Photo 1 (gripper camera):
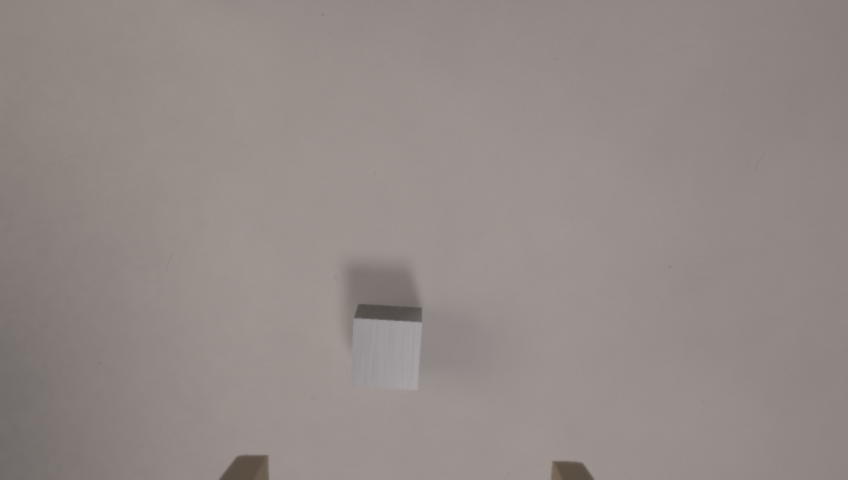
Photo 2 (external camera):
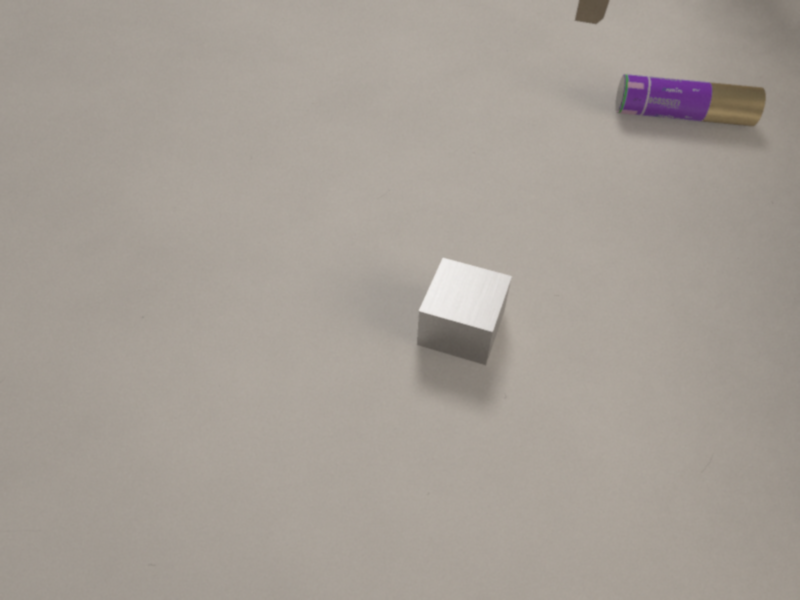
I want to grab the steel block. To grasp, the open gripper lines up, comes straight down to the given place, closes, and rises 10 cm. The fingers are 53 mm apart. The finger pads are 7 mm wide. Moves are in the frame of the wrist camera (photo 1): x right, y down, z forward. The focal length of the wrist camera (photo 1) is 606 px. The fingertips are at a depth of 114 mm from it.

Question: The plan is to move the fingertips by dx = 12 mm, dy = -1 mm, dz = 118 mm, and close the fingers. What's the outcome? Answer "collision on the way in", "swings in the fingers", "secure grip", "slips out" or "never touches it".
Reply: collision on the way in

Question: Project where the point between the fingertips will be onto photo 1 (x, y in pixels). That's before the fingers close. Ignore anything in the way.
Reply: (447, 350)

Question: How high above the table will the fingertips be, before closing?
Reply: 9 mm
